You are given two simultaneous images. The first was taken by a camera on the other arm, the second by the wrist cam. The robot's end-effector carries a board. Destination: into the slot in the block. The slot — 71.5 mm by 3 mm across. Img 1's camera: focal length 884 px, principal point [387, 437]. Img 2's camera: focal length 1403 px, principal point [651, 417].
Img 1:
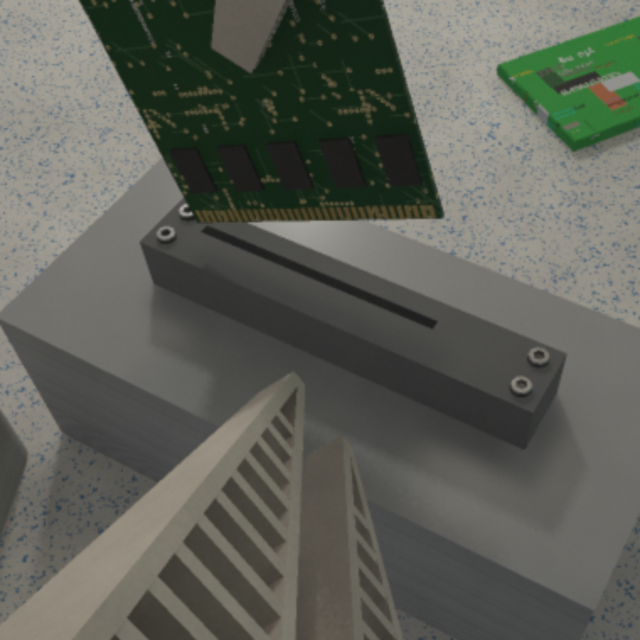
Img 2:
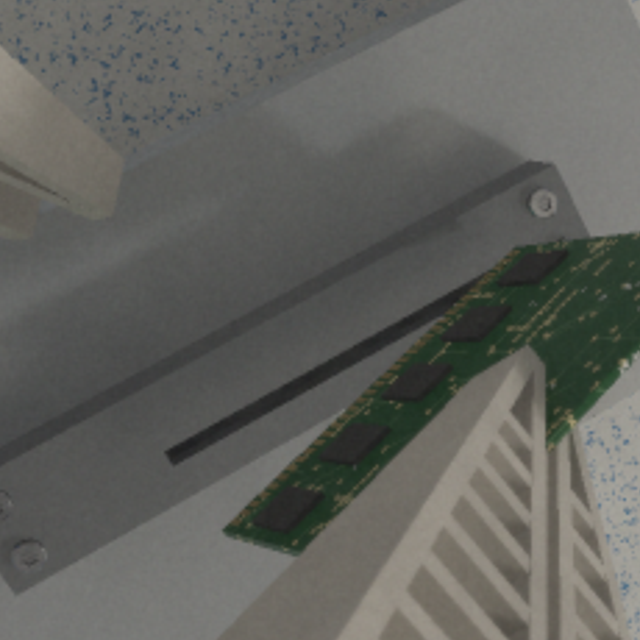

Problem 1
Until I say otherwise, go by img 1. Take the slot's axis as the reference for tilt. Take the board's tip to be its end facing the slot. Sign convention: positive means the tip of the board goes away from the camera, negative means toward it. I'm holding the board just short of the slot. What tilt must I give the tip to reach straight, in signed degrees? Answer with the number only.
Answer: 11
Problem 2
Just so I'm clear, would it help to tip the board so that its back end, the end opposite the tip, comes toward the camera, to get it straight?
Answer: Yes
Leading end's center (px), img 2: [379, 383]
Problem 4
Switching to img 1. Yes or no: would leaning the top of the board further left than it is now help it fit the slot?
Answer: no
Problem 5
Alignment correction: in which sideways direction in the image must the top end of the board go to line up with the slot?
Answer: Right
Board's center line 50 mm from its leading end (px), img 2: [542, 388]
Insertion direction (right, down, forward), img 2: [-0.36, -0.20, 0.91]
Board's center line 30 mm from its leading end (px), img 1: [266, 109]
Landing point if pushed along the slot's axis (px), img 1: [318, 269]
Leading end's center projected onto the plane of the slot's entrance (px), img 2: [361, 365]
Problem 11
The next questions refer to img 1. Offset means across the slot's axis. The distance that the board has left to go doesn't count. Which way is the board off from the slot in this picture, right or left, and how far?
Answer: Right, 1 mm
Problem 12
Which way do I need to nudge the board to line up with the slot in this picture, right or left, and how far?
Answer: Left, 1 mm
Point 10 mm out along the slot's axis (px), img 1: [311, 247]
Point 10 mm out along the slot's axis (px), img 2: [363, 365]
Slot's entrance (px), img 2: [353, 355]
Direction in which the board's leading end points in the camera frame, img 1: [0.28, 0.64, 0.71]
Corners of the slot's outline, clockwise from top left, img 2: [164, 451], [523, 250], [530, 265], [173, 466]
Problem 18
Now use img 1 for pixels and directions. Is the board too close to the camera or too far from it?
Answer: Too far
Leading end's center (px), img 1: [312, 219]
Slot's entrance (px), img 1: [314, 274]
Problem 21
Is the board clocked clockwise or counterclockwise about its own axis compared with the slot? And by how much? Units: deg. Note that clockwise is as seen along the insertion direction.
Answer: Counterclockwise, 10°
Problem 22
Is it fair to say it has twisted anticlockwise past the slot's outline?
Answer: Yes
